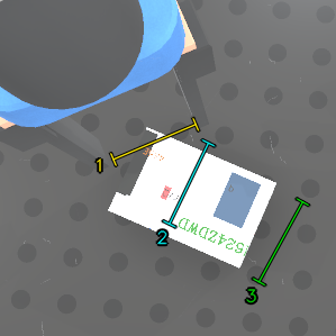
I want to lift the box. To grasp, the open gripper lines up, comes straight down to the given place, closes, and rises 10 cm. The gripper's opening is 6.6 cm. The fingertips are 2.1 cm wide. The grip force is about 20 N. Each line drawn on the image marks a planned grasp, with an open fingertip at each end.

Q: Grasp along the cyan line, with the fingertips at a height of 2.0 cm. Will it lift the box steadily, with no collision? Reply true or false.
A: false
